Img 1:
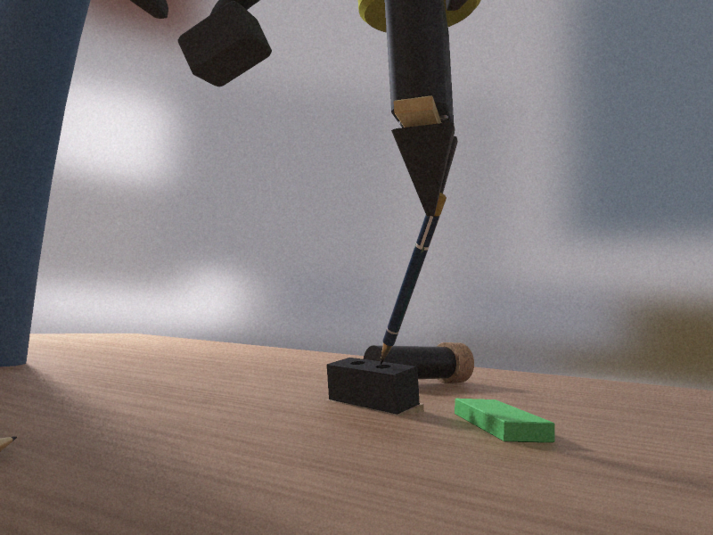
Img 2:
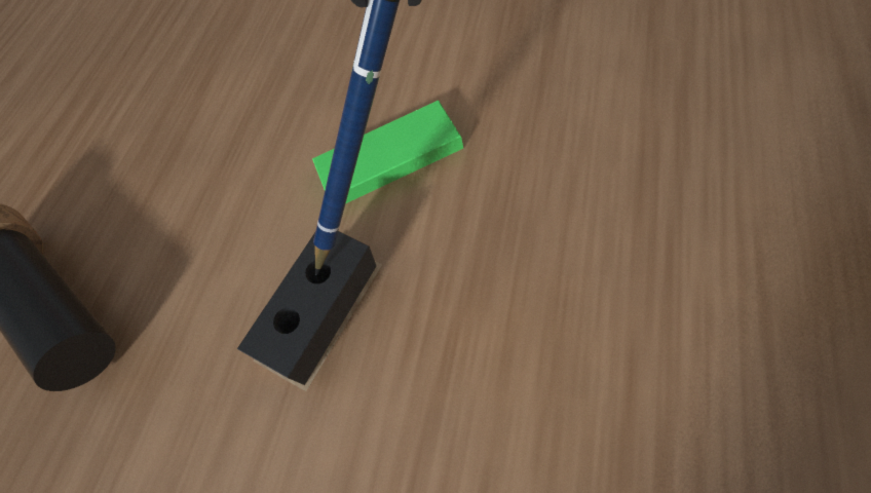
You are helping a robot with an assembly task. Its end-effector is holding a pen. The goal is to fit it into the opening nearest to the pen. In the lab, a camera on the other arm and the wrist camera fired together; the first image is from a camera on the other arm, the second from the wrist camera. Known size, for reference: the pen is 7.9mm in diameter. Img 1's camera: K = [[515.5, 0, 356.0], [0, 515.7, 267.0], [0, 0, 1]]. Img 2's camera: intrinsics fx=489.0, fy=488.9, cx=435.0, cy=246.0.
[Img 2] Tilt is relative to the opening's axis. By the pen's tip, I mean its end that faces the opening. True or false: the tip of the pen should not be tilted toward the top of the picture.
False
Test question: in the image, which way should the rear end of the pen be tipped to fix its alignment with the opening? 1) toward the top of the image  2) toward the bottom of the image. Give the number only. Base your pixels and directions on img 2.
2
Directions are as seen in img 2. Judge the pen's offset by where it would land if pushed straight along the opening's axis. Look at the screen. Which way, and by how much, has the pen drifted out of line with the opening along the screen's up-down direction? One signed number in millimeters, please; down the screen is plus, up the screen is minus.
+1.7 mm
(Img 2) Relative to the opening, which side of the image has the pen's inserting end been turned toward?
Left
